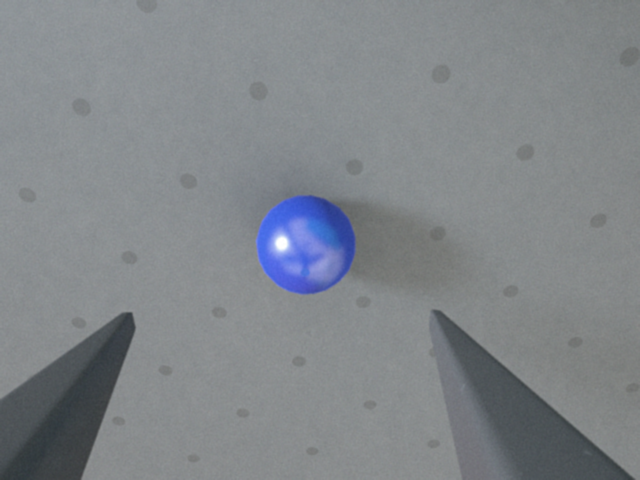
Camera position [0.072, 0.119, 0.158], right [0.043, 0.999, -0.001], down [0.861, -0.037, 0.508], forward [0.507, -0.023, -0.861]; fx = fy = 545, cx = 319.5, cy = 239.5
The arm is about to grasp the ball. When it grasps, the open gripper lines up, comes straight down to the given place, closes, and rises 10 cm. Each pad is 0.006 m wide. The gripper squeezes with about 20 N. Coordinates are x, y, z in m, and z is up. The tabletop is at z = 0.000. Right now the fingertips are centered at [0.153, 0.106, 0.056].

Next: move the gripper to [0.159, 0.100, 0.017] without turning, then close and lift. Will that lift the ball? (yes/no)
yes

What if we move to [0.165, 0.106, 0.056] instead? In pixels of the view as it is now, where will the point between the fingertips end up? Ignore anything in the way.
[285, 358]

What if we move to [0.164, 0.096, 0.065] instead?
[239, 383]

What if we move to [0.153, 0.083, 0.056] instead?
[185, 322]

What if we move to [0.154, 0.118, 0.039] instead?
[328, 280]

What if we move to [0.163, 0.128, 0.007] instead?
[359, 246]

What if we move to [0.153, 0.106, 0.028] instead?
[287, 256]

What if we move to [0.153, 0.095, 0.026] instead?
[248, 253]

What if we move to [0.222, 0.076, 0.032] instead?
[212, 437]
